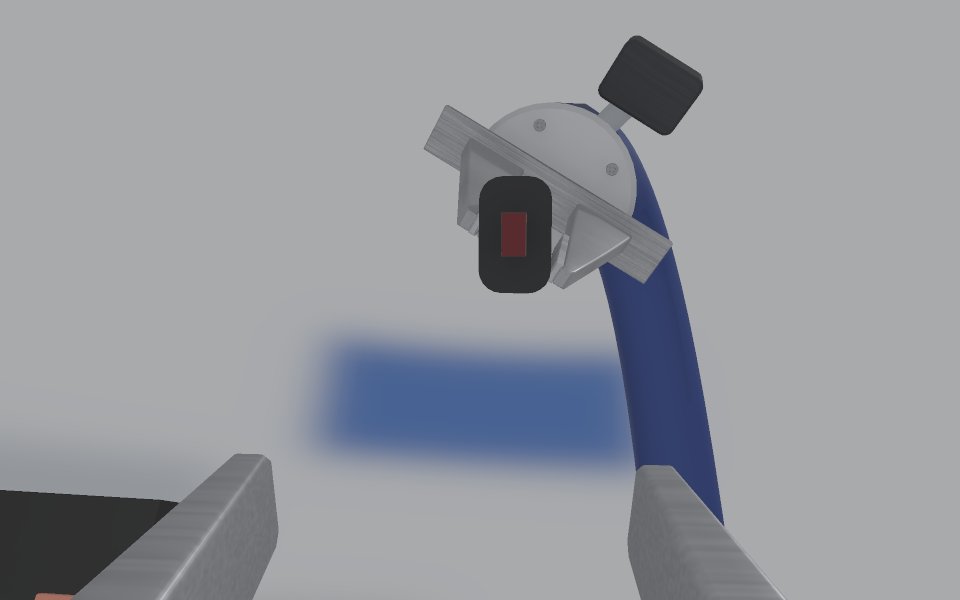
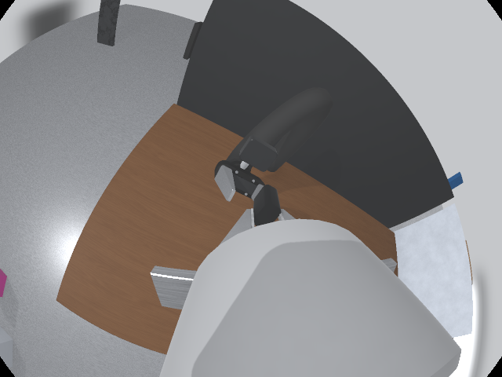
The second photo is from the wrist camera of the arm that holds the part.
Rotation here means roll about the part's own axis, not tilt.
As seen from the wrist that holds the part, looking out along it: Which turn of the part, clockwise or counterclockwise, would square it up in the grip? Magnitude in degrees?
31° counterclockwise
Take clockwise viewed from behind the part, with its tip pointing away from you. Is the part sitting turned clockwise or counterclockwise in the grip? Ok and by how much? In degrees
31° clockwise
